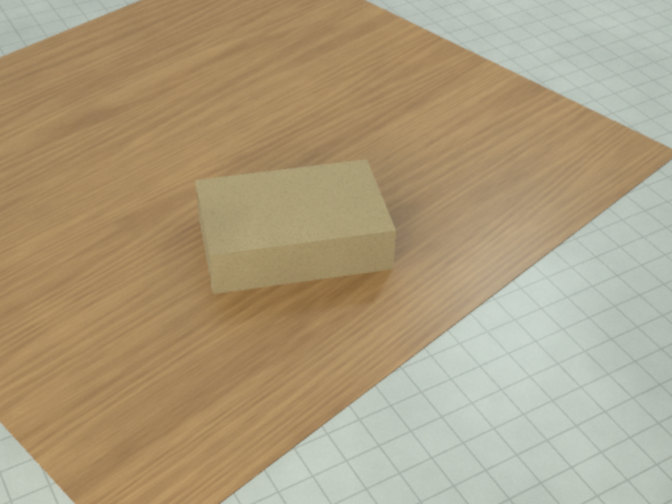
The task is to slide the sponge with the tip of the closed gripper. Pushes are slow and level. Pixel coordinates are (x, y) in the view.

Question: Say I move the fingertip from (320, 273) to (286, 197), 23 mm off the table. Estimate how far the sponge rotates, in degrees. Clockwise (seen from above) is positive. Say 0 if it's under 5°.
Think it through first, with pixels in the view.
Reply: In the view, it goes mostly up.
The center of mass is at (293, 224). Projected to the push's height, it's at (292, 212).
The push's line passes through the center of mass.
Pushing up, through the center of mass, slides it with almost no turn.
Answer: 0
